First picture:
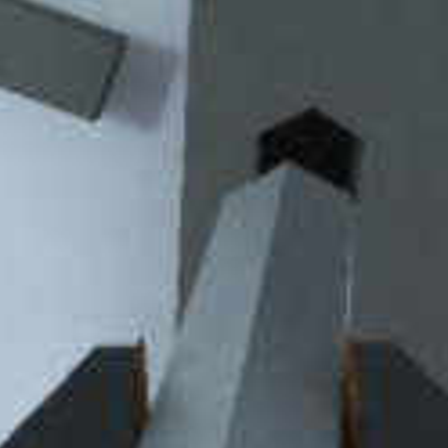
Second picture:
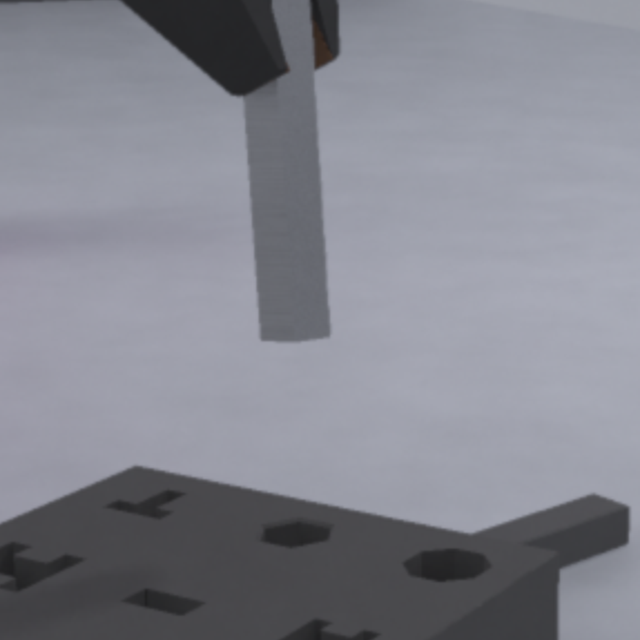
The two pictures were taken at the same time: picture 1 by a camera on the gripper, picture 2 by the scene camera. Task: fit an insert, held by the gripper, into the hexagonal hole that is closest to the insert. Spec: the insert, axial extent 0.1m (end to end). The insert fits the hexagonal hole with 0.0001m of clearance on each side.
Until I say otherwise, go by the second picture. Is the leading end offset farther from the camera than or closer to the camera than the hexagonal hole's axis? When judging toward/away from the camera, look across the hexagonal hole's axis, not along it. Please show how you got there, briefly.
Leading end at [296, 335], hexagonal hole at [295, 532]
Gap along the axis ≈ 50.6 mm
Pushed straight in, it lands at [302, 527]
Its miss has a component of 4.3 px farther from the camera
Scale that way ≈ 1.41 px/mm
Offset = 4.3 / 1.41 = 3.0 mm
Answer: farther
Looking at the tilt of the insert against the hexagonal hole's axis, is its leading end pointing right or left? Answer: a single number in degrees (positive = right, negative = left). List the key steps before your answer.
Leading end at [296, 335]
50 mm back along its center line: [282, 131]
If it were straight, that would be at [289, 134]
The difference has a component of 6.8 px left
At about 4.24 px/mm, that's 6.8 / 4.24 = 1.6 mm
Its rear end leans asin(1.6 / 50) = 2° that way, so its leading end points right
Answer: 2
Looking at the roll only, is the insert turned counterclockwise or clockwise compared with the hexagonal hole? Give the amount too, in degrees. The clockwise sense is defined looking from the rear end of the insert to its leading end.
counterclockwise, 4 degrees
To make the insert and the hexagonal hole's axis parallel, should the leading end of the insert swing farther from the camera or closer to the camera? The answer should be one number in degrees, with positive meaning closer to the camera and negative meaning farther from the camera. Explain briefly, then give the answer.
If it were straight, the insert would be seen about 75° from end-on
It's seen about 80° from end-on
Its rear end leans 80 - 75 = 5° farther from the camera, so its leading end points closer to the camera
Answer: -5
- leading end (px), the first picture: [289, 231]
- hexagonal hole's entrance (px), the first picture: [309, 167]
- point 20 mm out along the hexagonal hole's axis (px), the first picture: [311, 189]
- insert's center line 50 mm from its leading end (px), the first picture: [264, 365]
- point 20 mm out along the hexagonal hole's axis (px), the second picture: [293, 457]
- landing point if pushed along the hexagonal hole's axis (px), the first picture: [287, 168]
